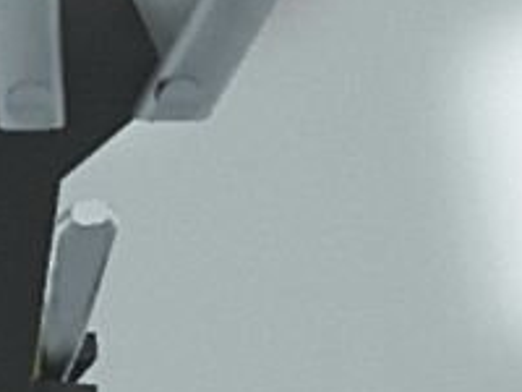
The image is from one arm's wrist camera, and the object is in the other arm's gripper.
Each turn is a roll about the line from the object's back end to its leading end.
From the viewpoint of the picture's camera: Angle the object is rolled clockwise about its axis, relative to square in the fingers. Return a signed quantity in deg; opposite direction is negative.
-11.0

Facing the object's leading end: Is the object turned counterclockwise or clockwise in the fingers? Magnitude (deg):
11.0° counterclockwise

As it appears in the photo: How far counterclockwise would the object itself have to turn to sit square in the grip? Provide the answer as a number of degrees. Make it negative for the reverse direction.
-11.0

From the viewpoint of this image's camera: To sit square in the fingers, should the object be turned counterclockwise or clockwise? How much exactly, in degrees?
11.0° clockwise

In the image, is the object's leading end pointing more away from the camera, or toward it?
Toward
